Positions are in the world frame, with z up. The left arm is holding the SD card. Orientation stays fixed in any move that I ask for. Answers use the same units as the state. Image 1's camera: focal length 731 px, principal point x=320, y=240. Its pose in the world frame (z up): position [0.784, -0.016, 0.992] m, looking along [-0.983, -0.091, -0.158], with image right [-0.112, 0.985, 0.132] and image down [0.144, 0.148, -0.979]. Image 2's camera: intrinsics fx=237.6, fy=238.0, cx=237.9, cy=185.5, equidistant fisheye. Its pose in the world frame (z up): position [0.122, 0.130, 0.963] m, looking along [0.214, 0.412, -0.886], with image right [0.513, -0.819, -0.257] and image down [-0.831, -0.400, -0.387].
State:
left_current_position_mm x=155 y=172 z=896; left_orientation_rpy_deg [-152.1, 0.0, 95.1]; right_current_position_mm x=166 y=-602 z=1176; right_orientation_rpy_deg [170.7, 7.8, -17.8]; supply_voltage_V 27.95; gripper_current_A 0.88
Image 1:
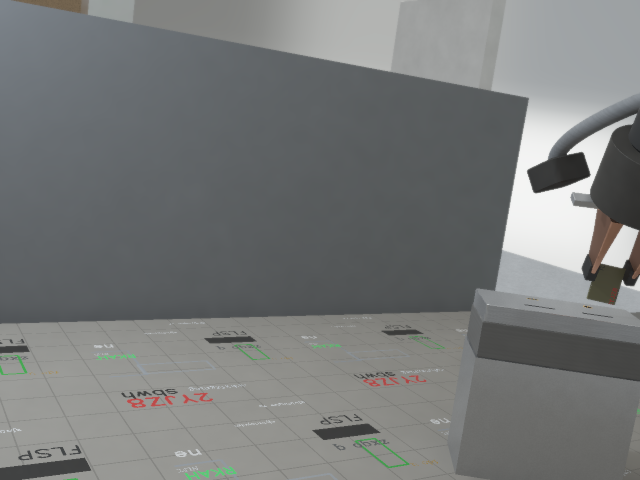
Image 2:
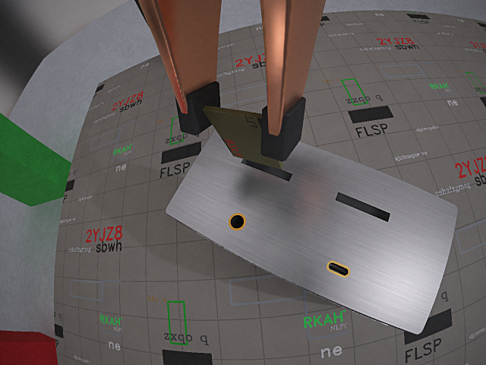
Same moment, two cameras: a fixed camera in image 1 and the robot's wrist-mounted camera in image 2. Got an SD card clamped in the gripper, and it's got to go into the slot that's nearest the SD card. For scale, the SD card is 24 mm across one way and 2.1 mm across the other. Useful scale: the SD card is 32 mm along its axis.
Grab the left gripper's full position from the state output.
x=155 y=172 z=896
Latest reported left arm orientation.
[-152.1, 0.0, 95.1]
